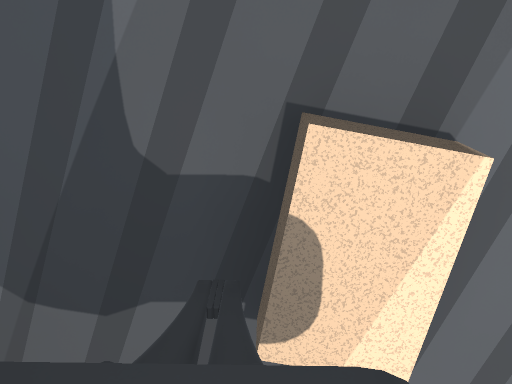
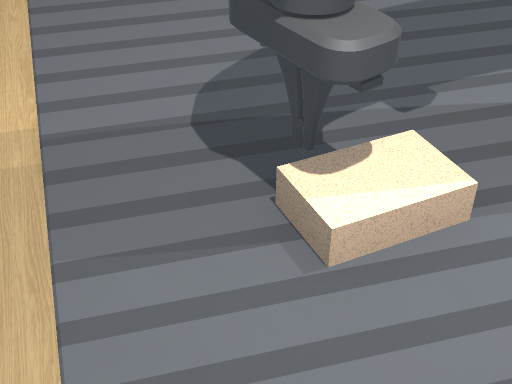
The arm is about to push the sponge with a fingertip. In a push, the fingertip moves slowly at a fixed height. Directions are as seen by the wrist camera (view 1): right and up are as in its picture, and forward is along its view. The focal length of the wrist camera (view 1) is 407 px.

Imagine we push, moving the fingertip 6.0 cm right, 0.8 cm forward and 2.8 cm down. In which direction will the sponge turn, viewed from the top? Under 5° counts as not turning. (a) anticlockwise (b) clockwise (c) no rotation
a
